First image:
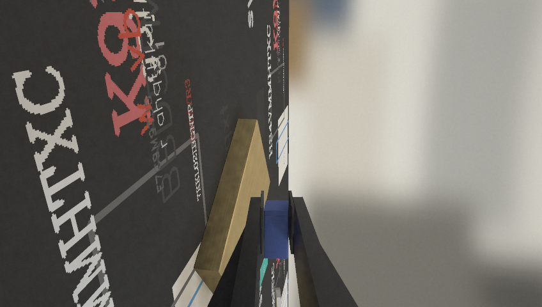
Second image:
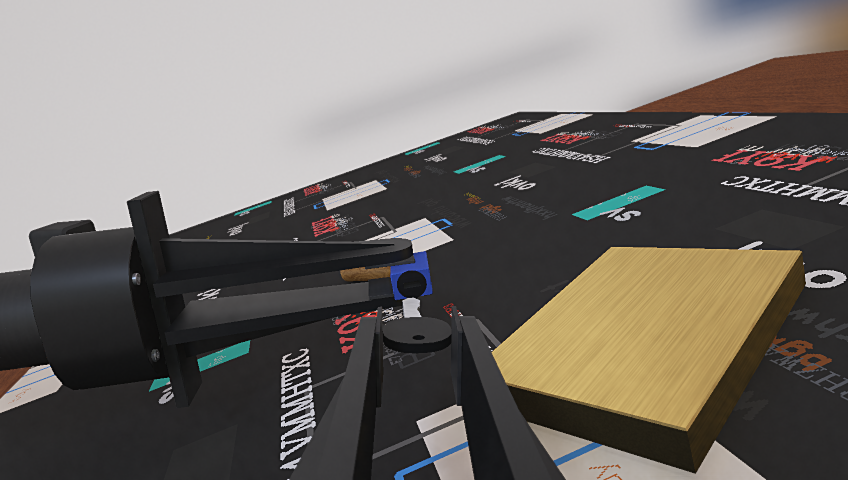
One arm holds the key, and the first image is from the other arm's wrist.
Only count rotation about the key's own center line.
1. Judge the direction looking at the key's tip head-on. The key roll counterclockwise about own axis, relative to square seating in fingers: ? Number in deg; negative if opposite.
0

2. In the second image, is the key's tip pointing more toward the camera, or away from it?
Away

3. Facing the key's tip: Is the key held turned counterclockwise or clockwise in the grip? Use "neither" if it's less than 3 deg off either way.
neither

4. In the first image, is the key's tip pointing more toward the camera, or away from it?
Toward
